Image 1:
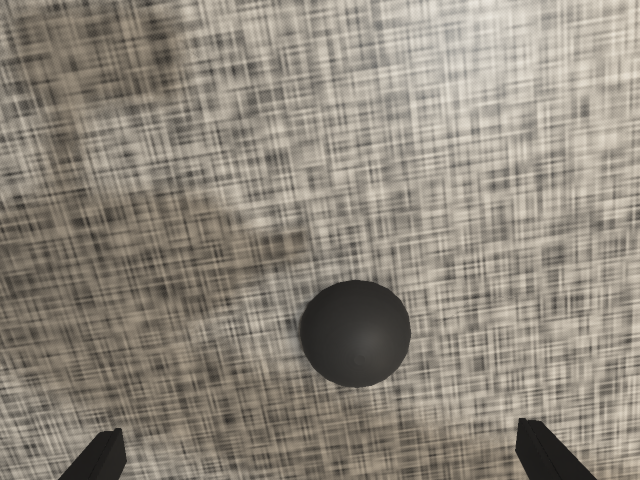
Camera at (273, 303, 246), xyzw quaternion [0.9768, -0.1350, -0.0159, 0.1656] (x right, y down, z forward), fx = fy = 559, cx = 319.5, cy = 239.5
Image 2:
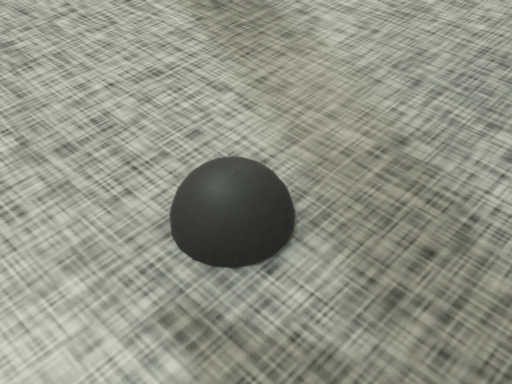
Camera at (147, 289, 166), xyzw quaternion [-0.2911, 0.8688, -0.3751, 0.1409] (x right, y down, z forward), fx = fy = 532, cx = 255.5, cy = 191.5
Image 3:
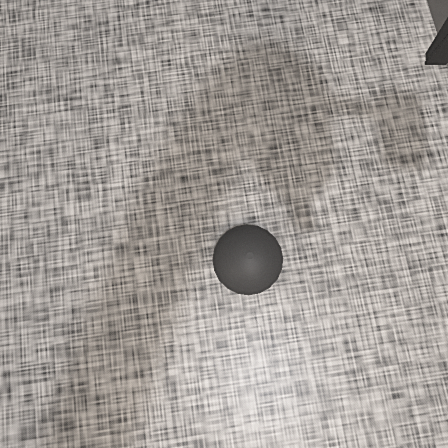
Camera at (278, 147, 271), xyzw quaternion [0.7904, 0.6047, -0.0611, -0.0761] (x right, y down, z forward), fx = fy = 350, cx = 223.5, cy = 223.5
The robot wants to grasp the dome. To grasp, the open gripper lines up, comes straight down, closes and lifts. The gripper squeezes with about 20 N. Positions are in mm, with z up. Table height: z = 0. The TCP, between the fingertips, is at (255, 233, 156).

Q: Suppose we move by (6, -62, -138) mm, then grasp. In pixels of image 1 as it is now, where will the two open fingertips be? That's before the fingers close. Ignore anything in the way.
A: (283, 346) and (448, 342)

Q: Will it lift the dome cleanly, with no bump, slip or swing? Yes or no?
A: No

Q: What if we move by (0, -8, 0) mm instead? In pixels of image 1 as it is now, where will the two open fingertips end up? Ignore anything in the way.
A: (139, 475) and (522, 465)

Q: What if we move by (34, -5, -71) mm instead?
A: (304, 278) and (547, 272)
